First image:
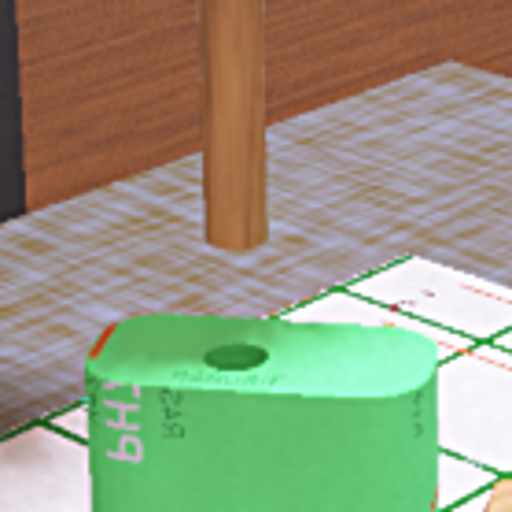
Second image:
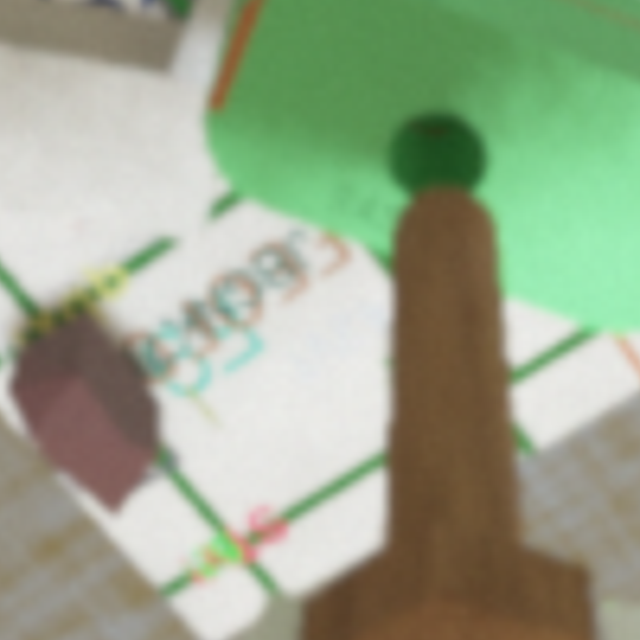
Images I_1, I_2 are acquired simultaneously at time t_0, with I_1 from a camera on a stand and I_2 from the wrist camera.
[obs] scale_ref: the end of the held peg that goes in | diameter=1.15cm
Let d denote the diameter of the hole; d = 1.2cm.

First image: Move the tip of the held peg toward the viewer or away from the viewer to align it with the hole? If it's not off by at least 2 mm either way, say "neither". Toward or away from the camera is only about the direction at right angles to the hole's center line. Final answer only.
neither
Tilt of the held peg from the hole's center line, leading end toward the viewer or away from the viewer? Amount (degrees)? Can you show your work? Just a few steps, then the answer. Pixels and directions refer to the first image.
If it were straight, the held peg would be seen about 68° from end-on
It's seen about 68° from end-on
Its tail end leans 68 - 68 = 0°
=> 0°
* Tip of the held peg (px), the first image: [236, 237]
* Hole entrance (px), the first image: [236, 357]
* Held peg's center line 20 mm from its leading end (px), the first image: [233, 132]
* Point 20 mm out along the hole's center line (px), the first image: [233, 255]
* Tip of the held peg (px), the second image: [445, 237]
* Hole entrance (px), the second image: [437, 159]
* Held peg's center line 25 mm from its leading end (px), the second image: [448, 338]
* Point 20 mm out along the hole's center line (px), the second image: [439, 224]
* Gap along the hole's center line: 23.3 mm
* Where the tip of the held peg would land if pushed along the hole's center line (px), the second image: [443, 160]
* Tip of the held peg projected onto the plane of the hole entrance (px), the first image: [240, 357]
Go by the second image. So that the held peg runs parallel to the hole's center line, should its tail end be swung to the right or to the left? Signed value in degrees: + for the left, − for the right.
0
